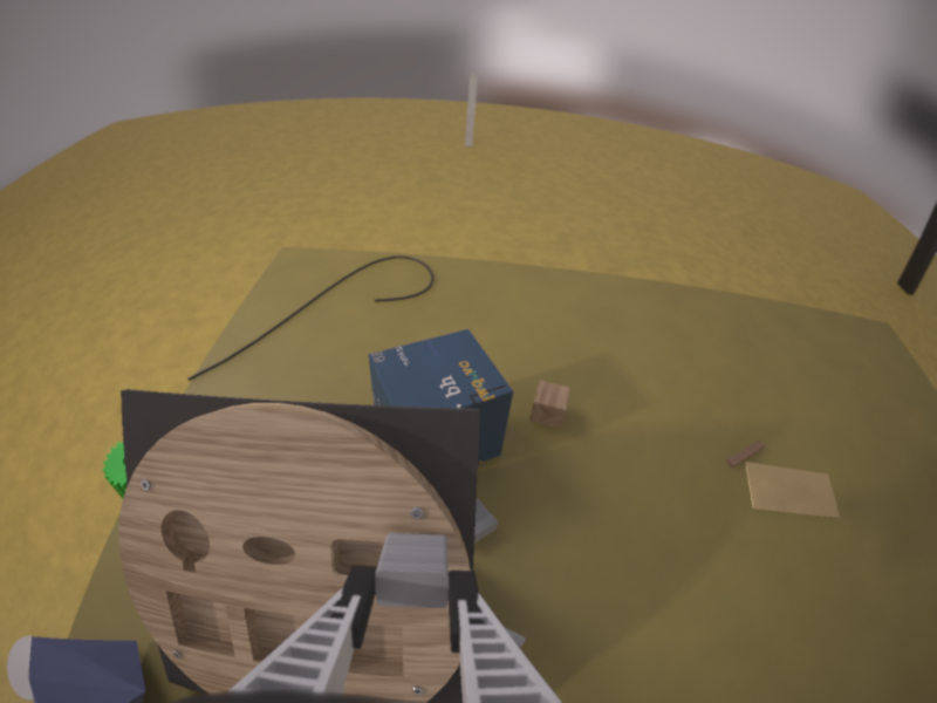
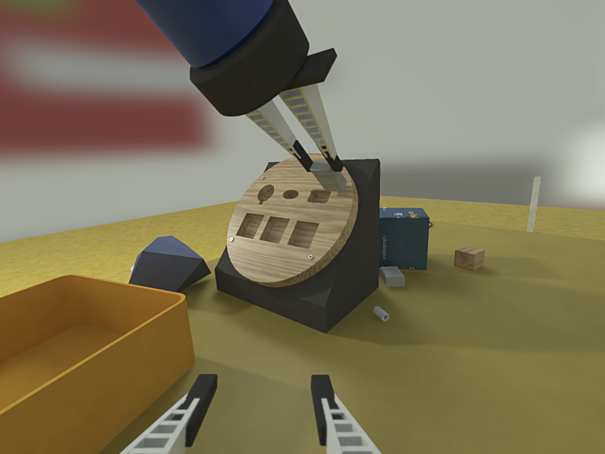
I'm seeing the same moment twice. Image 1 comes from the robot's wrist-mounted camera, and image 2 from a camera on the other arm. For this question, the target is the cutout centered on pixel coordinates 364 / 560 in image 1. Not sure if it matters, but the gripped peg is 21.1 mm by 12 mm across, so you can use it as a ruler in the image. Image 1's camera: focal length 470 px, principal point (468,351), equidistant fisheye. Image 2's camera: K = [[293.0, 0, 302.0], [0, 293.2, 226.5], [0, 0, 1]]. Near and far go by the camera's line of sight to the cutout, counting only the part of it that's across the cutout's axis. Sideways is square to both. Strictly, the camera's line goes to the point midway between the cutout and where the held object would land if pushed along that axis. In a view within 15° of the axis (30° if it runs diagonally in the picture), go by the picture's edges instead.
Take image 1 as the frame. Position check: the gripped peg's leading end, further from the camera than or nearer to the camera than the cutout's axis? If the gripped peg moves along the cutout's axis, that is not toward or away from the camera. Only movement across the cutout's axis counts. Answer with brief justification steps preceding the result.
Image 1: leading end at (416,549), cutout at (364,560)
Image 2: leading end at (335,185), cutout at (319,196)
Let g be the gap along the axis, d the offset away from image 1's camera, and s the offset to the right in image 1
s ≈ 17.2 mm
In image 1 it looks -9.6 mm out along the axis: 0.47 g + 0.88 d - 0.09 s = -9.6
In image 2 it looks -2.9 mm out along the axis: 0.72 g - 0.29 d - 0.64 s = -2.9
Solving: g = 6.2 mm, d = -12.5 mm
Answer: nearer
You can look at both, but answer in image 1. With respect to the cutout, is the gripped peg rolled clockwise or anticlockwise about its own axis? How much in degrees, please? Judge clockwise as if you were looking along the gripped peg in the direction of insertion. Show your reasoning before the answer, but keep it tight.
Across its leading end, its midline runs from (386,548) to (446,550)
Matched to the cutout, that would run from (386,548) to (446,550)
So it's rolled about 0°
Answer: 0°
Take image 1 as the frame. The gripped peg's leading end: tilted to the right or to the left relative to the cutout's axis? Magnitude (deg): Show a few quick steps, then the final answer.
Leading end at (416,549)
30 mm back along its center line: (411,588)
If it were straight, that would be at (412,591)
The difference has a component of 0.8 px to the left
At about 3.44 px/mm, that's 0.8 / 3.44 = 0.2 mm
Its tail end leans asin(0.2 / 30) = 0° that way
Answer: 0°
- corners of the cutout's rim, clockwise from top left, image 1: (332,540), (396,544), (397,579), (334,575)
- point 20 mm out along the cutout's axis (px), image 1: (356,586)
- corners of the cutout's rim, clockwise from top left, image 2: (312,189), (331,190), (326,203), (306,201)
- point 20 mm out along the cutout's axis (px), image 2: (309,184)
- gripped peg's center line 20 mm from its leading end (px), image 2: (326,172)
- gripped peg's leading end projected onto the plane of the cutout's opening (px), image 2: (338,189)
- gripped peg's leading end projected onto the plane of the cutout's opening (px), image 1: (417,542)
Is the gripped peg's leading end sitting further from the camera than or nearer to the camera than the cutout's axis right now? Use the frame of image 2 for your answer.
nearer
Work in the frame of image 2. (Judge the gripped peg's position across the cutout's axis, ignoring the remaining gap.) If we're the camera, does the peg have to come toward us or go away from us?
away from us
